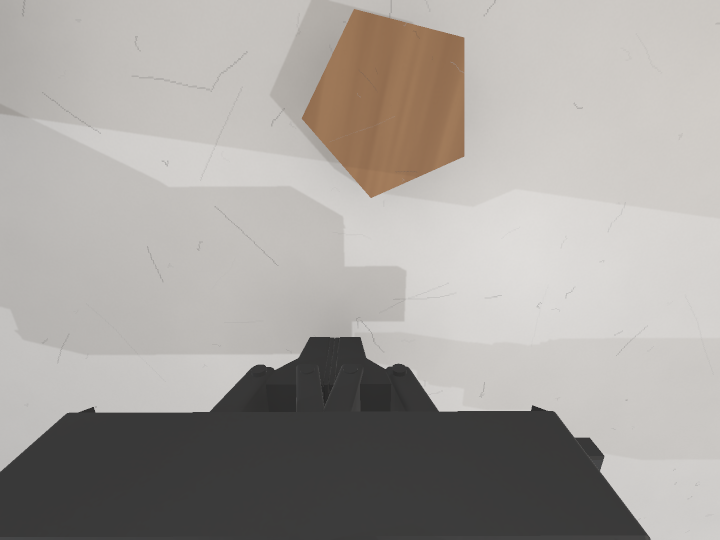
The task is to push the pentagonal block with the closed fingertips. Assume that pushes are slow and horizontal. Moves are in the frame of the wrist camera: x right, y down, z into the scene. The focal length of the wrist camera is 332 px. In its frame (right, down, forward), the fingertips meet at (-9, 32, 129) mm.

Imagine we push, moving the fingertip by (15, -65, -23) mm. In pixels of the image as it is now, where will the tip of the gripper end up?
(377, 165)

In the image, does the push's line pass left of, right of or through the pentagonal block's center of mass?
Through it

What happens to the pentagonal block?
It slides along with almost no turn.
